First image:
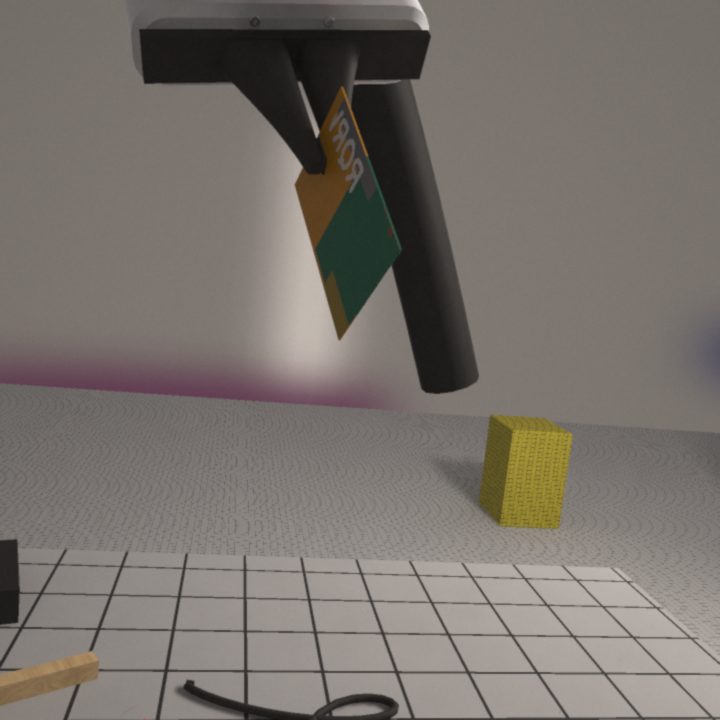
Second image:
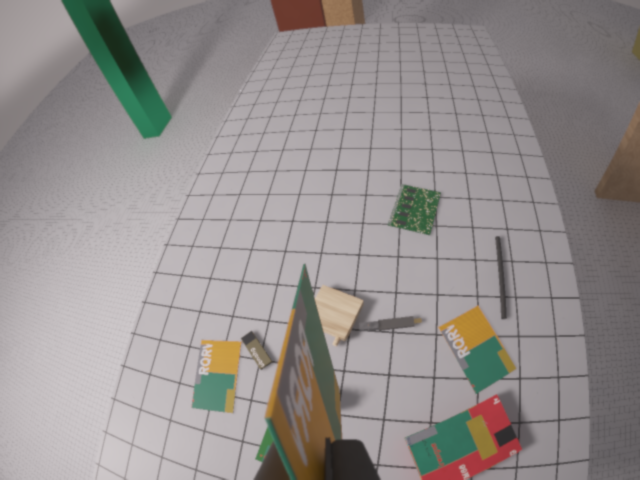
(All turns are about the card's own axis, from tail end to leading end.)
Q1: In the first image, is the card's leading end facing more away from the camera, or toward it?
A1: toward
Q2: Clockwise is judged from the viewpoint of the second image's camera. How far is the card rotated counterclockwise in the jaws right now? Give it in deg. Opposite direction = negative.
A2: 14
